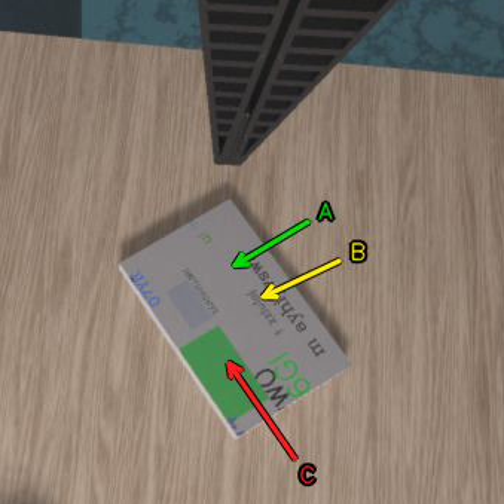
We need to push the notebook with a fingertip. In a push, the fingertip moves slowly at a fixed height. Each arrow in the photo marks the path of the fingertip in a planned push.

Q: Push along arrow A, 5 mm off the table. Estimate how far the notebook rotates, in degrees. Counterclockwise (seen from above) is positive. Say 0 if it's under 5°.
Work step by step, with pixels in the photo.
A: The push goes from (307, 221) to (235, 265).
In the photo, it goes mostly left.
The center of mass is at (232, 315).
The push's line passes above the center of mass.
Pushing left, above the center of mass, turns it counterclockwise.
Answer: 16
